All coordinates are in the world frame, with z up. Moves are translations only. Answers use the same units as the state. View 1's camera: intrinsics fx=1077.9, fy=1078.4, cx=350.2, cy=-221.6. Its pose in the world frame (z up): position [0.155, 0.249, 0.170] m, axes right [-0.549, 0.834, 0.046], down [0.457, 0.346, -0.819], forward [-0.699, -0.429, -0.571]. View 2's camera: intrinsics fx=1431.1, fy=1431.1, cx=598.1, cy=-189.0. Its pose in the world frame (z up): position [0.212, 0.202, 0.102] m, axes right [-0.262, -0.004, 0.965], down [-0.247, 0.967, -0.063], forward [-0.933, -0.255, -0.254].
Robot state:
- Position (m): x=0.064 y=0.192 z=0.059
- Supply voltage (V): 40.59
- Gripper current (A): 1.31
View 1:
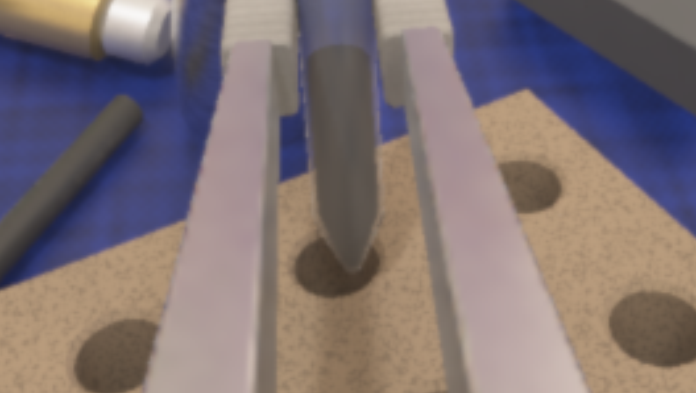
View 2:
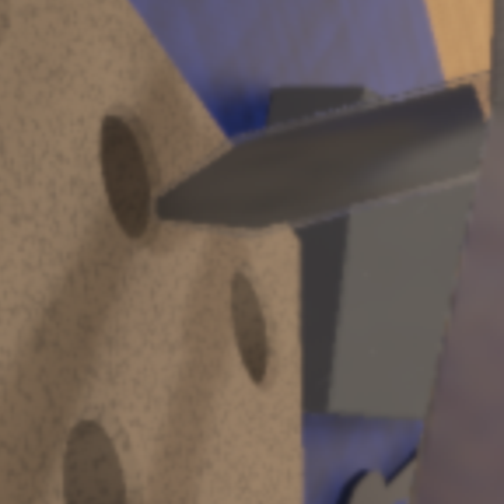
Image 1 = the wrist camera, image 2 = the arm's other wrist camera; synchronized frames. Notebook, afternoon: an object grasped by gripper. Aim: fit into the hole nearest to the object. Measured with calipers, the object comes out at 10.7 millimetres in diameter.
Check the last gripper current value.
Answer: 1.31 A

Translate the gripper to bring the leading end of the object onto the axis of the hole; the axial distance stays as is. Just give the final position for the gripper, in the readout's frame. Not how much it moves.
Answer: x=0.062 y=0.188 z=0.057

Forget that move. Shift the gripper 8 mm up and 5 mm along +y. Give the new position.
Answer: x=0.064 y=0.197 z=0.067
